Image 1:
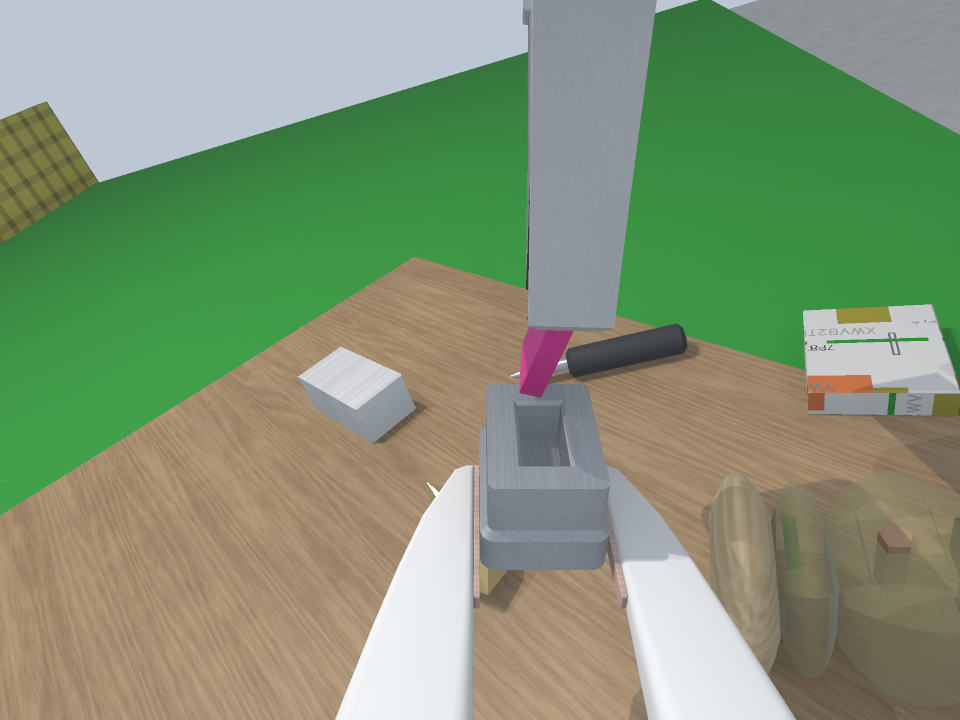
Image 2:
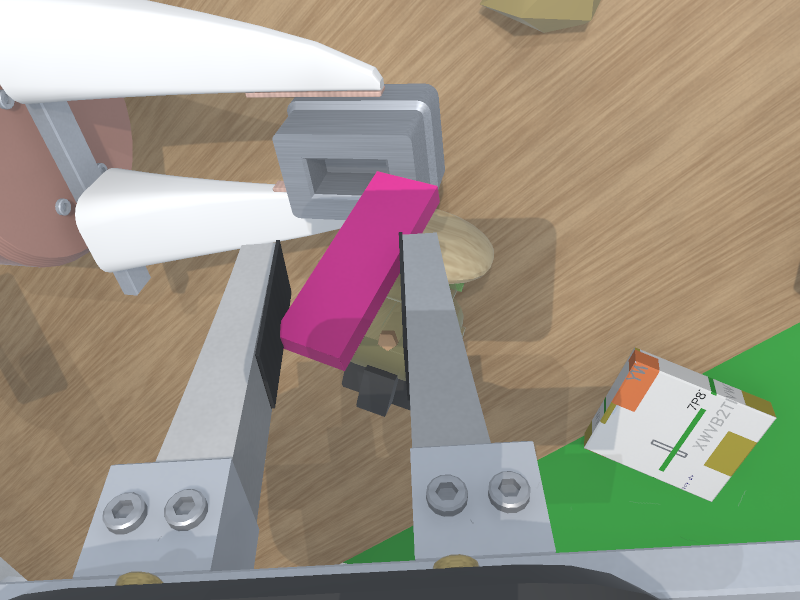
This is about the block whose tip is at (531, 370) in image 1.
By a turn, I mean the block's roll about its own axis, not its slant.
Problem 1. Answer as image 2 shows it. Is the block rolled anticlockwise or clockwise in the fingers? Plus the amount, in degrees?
Anticlockwise, 6°
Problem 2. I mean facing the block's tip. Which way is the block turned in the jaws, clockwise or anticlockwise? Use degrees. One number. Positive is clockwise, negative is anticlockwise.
6
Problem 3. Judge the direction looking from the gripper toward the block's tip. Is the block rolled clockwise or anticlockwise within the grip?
Anticlockwise
